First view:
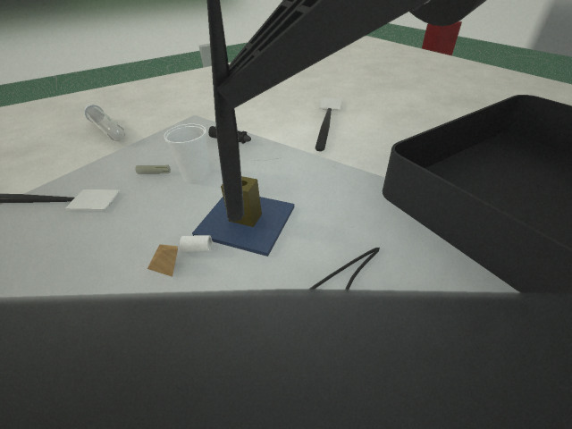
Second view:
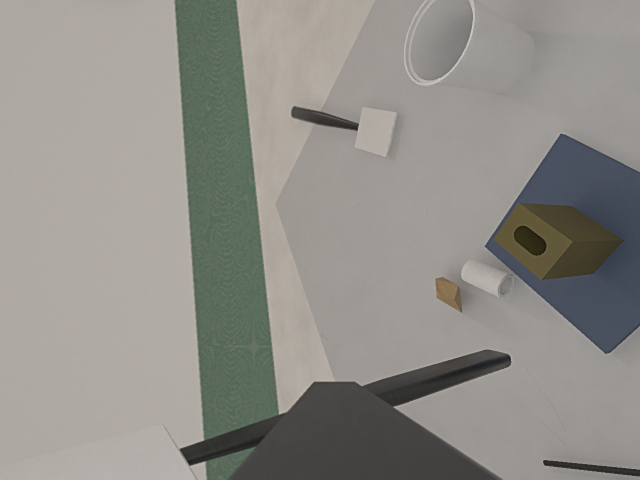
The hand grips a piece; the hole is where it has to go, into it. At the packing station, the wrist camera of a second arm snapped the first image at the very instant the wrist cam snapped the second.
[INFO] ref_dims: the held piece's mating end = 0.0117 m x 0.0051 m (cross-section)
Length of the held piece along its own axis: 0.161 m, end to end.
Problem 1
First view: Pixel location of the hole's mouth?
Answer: (239, 182)

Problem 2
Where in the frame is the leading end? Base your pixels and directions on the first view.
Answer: (236, 219)

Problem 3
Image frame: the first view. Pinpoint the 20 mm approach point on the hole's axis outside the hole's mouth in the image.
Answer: (235, 160)

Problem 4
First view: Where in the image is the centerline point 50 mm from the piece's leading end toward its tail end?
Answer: (229, 152)

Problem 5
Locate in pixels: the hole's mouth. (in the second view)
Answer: (529, 240)

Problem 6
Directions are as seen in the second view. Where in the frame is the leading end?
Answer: (502, 356)

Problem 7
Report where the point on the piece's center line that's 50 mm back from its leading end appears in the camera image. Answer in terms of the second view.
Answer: (414, 384)

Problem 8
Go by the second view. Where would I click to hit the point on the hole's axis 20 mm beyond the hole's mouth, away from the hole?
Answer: (495, 241)

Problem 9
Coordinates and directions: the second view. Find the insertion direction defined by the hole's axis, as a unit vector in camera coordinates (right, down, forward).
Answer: [0.86, -0.01, 0.51]

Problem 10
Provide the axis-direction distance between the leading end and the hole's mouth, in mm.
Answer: 2.1 mm

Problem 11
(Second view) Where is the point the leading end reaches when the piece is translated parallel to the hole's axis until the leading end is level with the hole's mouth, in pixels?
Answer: (505, 355)

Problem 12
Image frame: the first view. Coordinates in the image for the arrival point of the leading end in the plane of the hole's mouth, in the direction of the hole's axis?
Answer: (236, 221)

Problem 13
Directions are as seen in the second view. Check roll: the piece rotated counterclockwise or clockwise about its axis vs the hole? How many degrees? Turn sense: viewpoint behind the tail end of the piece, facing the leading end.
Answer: Counterclockwise, 38°

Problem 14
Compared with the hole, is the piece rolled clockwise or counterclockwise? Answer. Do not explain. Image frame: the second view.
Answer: Counterclockwise

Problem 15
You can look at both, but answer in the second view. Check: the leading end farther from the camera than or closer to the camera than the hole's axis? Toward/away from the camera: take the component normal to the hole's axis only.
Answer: Farther

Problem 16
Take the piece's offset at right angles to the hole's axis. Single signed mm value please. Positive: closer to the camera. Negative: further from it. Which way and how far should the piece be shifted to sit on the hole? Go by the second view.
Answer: 21.7

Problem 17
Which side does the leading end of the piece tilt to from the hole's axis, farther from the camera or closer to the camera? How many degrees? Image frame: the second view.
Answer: Farther, 4°

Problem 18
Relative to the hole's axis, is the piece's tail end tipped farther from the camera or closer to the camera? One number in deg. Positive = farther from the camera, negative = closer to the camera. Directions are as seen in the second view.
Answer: -4

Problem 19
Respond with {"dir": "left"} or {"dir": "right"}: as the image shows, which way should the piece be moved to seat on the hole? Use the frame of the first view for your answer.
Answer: {"dir": "right"}

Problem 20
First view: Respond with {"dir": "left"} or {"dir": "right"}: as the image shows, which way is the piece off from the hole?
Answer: {"dir": "left"}
